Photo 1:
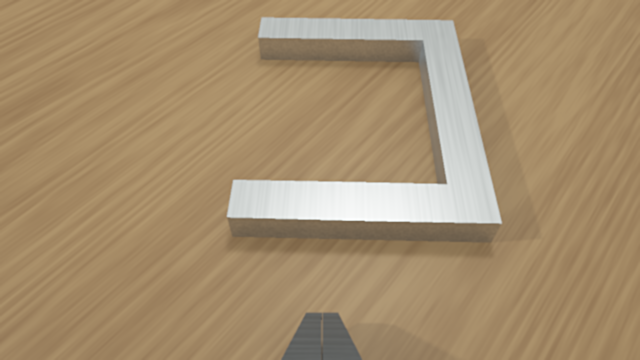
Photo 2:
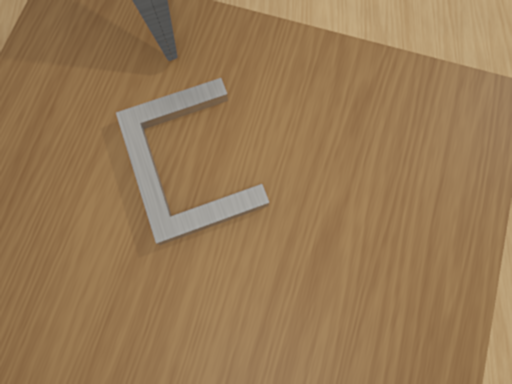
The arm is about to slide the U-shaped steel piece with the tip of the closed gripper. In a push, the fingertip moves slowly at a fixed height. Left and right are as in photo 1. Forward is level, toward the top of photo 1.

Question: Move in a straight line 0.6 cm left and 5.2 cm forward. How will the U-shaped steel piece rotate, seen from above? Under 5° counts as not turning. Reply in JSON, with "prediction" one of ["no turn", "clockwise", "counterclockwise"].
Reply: {"prediction": "clockwise"}

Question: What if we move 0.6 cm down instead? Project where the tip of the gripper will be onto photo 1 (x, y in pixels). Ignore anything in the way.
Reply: (322, 335)

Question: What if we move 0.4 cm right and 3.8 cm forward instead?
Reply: (332, 215)

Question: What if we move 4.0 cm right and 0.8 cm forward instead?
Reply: (456, 299)

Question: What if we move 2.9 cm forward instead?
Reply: (321, 238)

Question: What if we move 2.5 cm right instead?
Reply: (410, 327)

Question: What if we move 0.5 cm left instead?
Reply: (305, 327)
